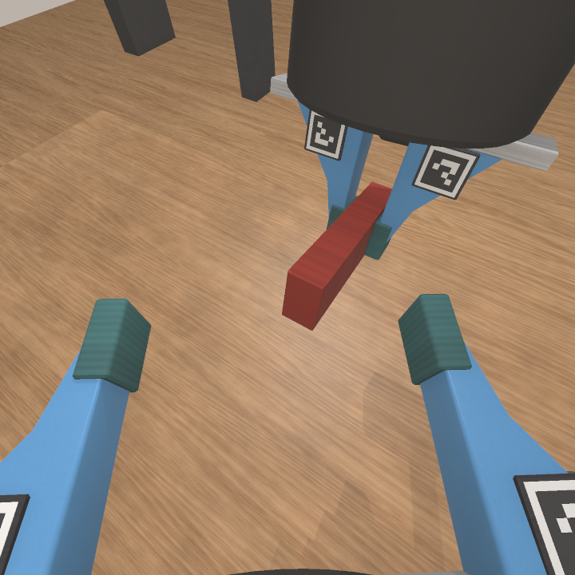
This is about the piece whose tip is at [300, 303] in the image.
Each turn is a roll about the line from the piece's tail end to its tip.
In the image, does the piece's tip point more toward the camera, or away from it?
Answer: Toward

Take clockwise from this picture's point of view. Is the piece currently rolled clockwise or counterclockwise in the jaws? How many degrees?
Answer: 0°
